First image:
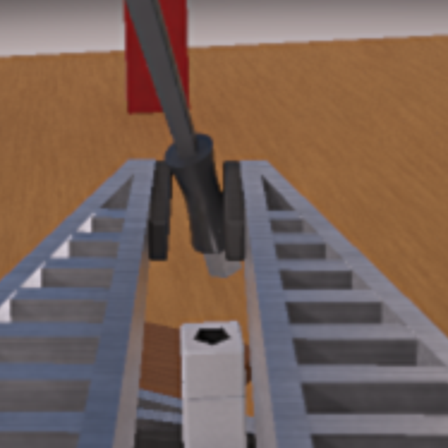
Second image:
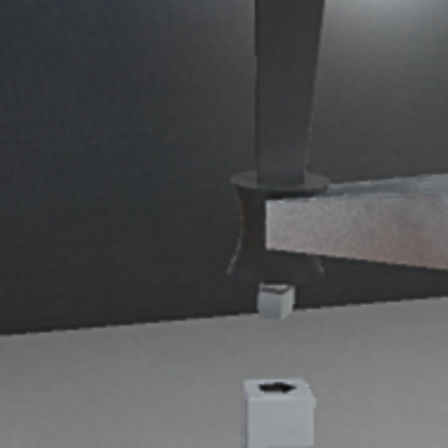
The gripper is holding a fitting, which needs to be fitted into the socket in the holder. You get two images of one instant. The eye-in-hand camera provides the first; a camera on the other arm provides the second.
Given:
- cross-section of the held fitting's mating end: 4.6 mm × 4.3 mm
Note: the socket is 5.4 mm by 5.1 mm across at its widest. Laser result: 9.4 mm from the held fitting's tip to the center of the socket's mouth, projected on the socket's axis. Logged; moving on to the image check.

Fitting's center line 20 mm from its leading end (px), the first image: [184, 136]
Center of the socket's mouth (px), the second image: [276, 387]
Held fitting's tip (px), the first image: [226, 270]
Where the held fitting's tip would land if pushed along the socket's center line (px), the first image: [227, 334]
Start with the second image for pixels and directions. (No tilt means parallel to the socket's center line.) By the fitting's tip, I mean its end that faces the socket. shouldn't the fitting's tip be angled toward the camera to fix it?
yes
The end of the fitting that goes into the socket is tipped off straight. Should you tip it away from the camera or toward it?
toward
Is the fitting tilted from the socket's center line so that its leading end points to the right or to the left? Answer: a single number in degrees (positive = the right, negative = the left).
-2
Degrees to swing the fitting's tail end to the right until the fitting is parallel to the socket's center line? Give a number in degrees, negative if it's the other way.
-2
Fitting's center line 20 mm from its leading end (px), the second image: [281, 165]
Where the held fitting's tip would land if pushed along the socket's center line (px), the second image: [273, 382]
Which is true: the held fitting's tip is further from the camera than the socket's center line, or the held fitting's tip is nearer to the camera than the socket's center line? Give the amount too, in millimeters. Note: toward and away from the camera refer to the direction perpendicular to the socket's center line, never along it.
2.1 mm further
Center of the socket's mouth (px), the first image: [211, 335]
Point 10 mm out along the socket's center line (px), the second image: [276, 311]
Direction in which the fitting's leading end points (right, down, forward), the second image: [-0.05, 0.89, 0.46]
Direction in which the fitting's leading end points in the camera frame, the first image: [0.28, 0.94, 0.17]
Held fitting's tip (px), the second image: [273, 312]
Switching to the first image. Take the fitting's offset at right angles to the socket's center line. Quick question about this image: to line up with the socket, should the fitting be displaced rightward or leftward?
It should be displaced leftward.
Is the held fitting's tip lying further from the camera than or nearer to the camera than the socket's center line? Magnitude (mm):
0.2 mm further
